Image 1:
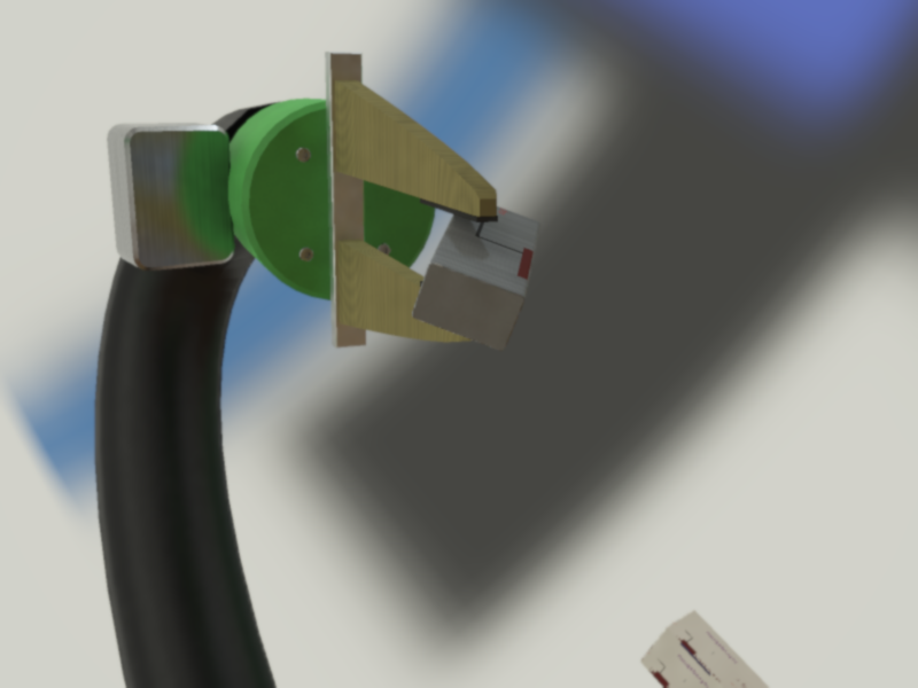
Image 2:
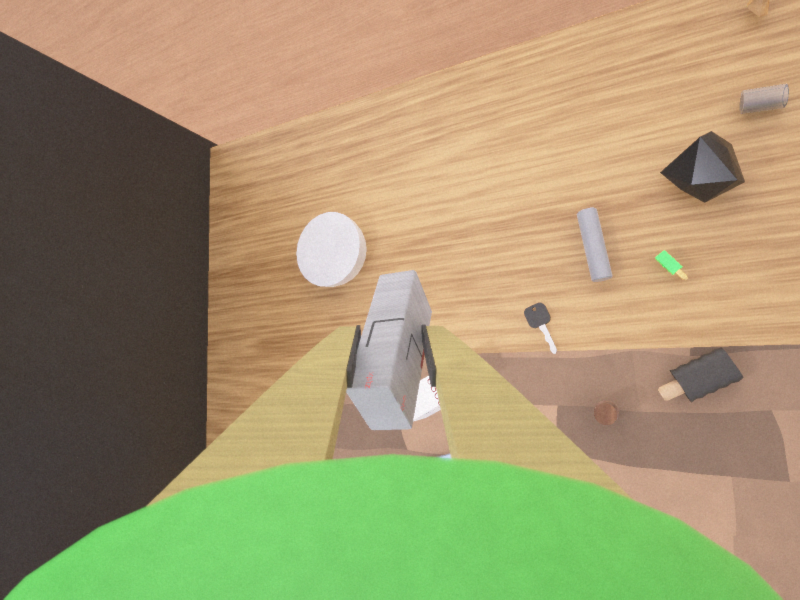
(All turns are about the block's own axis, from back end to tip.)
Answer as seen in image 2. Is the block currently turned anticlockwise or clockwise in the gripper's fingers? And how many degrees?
anticlockwise, 19 degrees
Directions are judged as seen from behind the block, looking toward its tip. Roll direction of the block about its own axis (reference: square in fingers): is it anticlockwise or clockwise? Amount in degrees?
anticlockwise, 19 degrees
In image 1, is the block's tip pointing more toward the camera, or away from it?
toward
